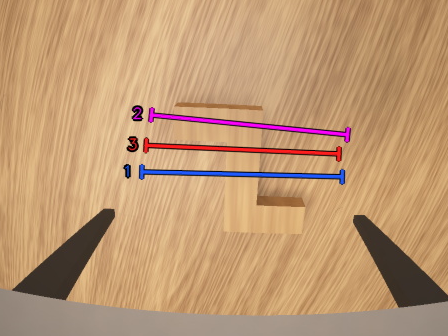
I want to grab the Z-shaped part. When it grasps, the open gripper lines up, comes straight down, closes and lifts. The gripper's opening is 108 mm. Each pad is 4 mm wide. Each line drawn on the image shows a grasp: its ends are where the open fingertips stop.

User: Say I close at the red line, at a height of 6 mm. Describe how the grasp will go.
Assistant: It's held firmly, and lifts cleanly.
